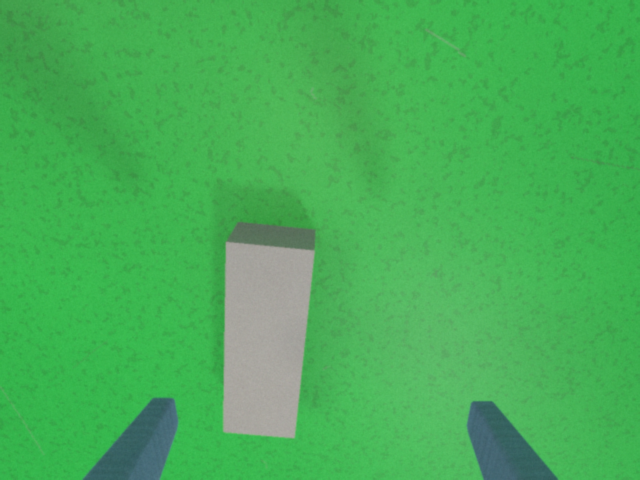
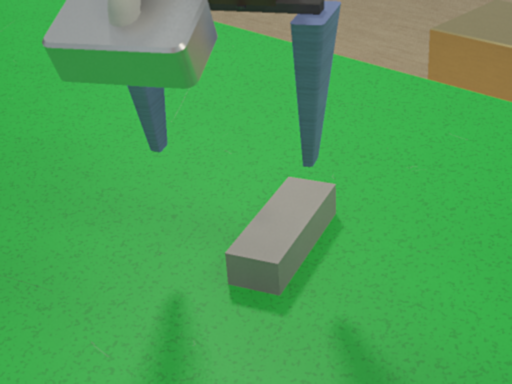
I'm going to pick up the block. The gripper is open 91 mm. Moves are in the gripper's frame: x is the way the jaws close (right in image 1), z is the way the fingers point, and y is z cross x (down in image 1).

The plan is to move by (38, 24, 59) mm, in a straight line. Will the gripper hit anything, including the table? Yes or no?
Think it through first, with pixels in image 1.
Path of the gripper's tip: (322, 412) to (403, 354)
Height above the table: 71 mm to 12 mm
After 62 mm, a finger hits the block at (289, 350).
Answer: Yes
